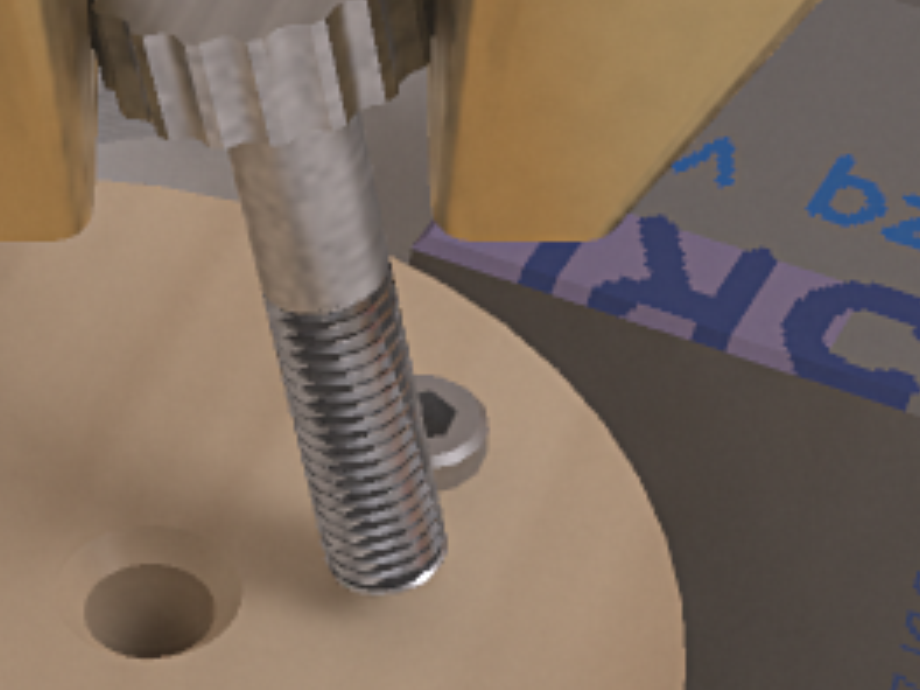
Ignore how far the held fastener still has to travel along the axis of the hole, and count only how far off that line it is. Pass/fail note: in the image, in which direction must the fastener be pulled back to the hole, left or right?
Left

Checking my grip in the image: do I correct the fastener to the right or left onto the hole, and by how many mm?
Left, 9.6 mm

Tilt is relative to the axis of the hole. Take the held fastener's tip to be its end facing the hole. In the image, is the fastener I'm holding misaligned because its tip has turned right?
Yes

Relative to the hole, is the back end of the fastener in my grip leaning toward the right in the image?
No

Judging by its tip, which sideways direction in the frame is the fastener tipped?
Right
